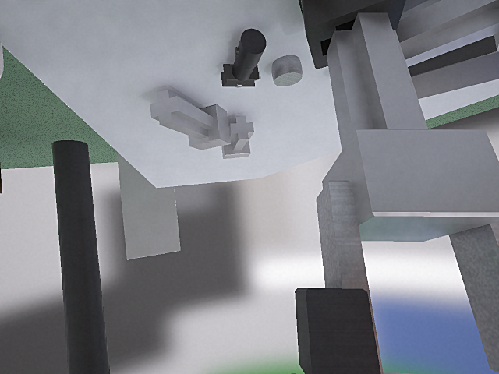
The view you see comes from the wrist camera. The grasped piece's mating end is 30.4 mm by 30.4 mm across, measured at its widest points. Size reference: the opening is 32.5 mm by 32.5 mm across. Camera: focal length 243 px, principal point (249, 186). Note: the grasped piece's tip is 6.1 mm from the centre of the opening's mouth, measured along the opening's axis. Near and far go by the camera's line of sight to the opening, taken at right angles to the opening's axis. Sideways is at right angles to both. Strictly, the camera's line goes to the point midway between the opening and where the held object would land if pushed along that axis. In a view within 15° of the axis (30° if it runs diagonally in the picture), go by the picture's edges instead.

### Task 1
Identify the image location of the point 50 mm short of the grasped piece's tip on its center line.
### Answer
(377, 121)

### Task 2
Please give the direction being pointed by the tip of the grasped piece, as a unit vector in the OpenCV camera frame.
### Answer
[0.01, -0.92, 0.38]

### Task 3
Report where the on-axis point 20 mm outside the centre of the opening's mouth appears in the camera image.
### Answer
(357, 74)

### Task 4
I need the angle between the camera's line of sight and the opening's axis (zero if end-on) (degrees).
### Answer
61°

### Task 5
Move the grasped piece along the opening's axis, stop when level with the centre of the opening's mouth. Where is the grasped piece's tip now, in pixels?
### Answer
(357, 31)

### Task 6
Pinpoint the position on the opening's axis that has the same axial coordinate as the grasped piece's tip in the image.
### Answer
(353, 49)

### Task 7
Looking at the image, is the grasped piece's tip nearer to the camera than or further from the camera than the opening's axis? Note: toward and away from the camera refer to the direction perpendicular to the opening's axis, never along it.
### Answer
nearer

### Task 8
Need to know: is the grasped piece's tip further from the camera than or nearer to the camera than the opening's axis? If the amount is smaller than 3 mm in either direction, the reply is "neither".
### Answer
nearer

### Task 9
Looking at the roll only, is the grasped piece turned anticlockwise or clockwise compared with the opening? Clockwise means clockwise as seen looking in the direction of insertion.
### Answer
clockwise

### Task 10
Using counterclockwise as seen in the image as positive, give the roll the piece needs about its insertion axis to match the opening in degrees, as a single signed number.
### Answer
23

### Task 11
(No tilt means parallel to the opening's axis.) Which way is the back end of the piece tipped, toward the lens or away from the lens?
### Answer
Toward the lens

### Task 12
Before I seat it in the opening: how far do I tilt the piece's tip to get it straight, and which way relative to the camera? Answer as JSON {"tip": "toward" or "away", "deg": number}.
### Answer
{"tip": "toward", "deg": 21}

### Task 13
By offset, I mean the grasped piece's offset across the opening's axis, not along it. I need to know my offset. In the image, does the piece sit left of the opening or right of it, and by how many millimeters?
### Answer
Right of it, 3.1 mm

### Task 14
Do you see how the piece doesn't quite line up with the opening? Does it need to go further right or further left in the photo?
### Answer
It needs to go further left.

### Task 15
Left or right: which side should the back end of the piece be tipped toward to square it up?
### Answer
Left

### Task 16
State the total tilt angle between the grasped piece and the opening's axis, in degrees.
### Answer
21°
